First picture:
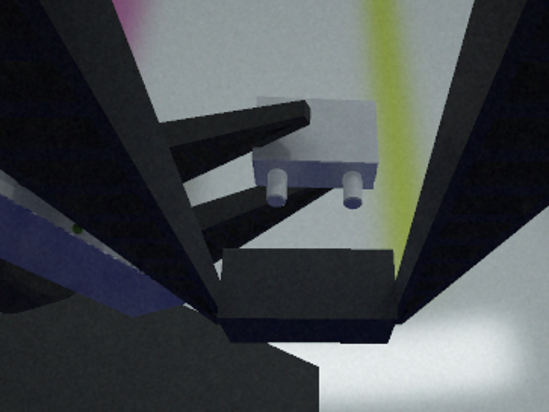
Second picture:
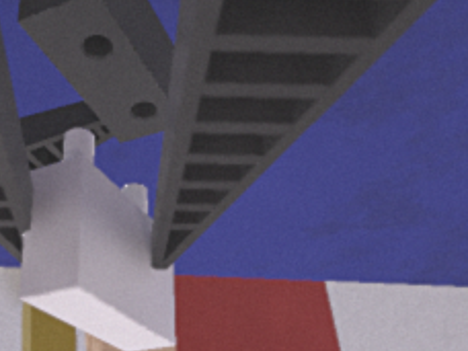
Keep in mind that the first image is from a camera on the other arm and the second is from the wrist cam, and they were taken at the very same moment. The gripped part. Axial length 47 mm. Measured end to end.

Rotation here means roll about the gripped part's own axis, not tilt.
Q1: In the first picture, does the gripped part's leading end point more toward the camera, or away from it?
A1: Toward

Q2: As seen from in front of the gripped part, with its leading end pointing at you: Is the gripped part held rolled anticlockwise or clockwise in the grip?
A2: Clockwise

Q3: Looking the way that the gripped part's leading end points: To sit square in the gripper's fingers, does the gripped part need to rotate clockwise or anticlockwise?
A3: Clockwise

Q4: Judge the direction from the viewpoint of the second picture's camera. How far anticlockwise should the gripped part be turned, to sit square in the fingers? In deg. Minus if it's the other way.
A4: -30

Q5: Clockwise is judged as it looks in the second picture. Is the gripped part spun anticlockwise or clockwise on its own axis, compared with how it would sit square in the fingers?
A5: Anticlockwise
